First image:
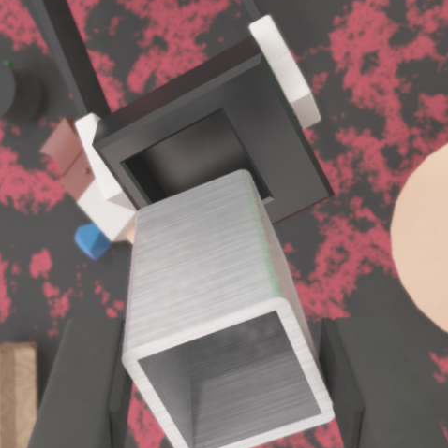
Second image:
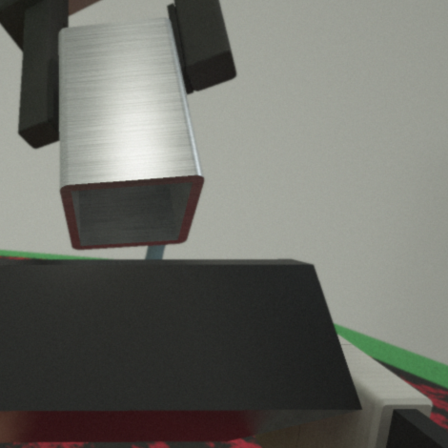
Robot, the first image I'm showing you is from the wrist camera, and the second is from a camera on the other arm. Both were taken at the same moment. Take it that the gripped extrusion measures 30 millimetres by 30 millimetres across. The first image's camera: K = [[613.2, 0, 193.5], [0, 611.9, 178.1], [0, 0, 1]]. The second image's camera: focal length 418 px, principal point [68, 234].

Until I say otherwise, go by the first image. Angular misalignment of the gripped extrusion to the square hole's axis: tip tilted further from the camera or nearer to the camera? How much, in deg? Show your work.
If it were straight, the gripped extrusion would be seen about 32° from end-on
It's seen about 31° from end-on
Its back end leans 32 - 31 = 1° nearer to the camera, so its tip points further from the camera
Answer: 1 deg further

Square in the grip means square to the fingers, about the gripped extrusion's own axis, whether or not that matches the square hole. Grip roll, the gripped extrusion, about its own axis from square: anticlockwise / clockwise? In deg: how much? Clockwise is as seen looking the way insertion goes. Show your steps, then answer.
Across its tip, its midline runs from [157, 259] to [268, 217]
Square in the fingers, that would run from [152, 239] to [272, 237]
So it's rolled about 23° anticlockwise
Answer: 23 deg anticlockwise

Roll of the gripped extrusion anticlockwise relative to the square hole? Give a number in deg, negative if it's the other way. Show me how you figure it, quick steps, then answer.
Across its tip, its midline runs from [157, 259] to [268, 217]
Matched to the square hole, that would run from [161, 264] to [266, 212]
So it's rolled about 6° clockwise
Answer: -6

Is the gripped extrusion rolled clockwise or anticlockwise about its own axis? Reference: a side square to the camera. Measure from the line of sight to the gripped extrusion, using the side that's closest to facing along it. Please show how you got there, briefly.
Across its tip, its midline runs from [157, 259] to [268, 217]
Square to the camera, that would run from [153, 246] to [272, 231]
So it's rolled about 15° anticlockwise
Answer: Anticlockwise

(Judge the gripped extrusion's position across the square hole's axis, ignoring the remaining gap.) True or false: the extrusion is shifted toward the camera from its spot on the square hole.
False

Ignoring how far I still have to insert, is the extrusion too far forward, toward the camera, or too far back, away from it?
It's too far back.
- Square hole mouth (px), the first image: [198, 181]
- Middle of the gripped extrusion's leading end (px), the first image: [212, 238]
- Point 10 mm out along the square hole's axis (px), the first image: [200, 197]
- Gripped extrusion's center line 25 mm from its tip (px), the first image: [220, 298]
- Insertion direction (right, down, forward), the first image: [-0.04, -0.44, 0.90]
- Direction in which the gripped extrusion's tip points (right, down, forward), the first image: [-0.04, -0.42, 0.91]
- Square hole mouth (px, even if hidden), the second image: [143, 310]
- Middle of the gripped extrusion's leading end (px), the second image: [129, 218]
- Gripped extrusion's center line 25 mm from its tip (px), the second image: [121, 137]
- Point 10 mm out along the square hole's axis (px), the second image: [138, 264]
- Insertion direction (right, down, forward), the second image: [0.00, 0.86, -0.51]
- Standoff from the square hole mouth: 24.5 mm
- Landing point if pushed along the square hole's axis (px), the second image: [139, 318]
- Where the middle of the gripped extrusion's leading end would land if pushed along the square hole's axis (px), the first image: [206, 193]
